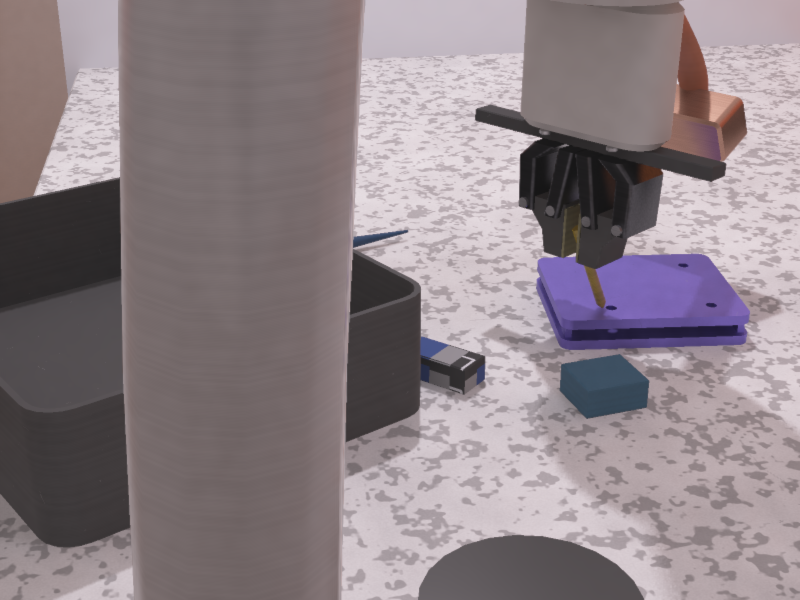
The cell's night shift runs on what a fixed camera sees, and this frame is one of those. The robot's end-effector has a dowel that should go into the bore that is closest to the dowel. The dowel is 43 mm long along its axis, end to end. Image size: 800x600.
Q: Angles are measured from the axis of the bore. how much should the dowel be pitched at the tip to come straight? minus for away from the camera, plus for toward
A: +9°
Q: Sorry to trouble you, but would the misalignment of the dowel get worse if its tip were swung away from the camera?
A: Yes
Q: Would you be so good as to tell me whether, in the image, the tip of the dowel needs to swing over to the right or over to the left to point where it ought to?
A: It needs to swing 19° over to the left.
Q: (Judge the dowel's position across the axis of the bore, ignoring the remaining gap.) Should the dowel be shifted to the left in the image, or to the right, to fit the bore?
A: It should be shifted to the right.
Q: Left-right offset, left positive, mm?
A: 3.8 mm
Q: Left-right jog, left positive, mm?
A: -3.8 mm
